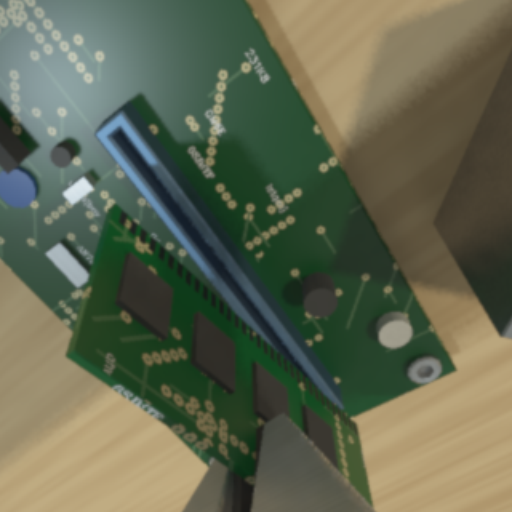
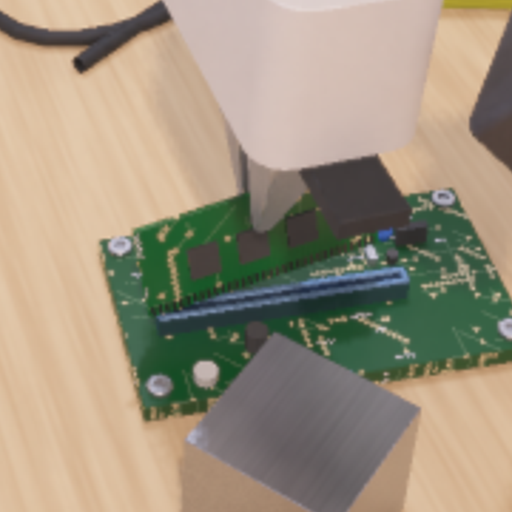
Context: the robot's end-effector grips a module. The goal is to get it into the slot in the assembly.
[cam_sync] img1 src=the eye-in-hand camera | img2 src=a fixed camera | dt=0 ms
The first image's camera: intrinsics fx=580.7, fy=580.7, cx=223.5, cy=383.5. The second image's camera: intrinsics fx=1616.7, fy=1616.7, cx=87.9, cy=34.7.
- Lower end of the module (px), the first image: (253, 333)
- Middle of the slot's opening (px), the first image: (237, 292)
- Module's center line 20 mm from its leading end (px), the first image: (257, 417)
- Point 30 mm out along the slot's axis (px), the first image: (231, 394)
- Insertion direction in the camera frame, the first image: [0.05, -0.62, 0.79]
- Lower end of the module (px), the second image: (264, 278)
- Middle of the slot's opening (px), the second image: (283, 292)
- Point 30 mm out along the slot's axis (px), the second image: (290, 214)
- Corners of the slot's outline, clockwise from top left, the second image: (166, 307), (395, 272), (398, 277), (168, 312)
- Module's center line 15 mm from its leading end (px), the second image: (259, 239)
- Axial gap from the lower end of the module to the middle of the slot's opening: 7 mm
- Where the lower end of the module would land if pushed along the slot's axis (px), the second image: (263, 294)
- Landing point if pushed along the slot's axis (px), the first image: (253, 315)

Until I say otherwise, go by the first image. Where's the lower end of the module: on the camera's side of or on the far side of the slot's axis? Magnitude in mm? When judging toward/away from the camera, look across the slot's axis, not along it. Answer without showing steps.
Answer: Far side, 5 mm

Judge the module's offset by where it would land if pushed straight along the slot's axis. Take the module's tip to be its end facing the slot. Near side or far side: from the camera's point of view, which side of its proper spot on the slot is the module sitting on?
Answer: Far side

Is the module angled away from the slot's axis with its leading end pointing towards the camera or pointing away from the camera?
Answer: Towards

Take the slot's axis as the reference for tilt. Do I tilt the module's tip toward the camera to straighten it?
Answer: No.

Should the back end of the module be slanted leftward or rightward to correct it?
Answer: It should be slanted leftward.

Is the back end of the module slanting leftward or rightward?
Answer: It slants rightward.

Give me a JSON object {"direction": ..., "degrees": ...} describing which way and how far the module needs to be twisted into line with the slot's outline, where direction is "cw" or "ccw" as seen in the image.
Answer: {"direction": "cw", "degrees": 5.7}

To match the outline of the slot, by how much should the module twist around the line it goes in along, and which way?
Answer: Clockwise, 5.7°.
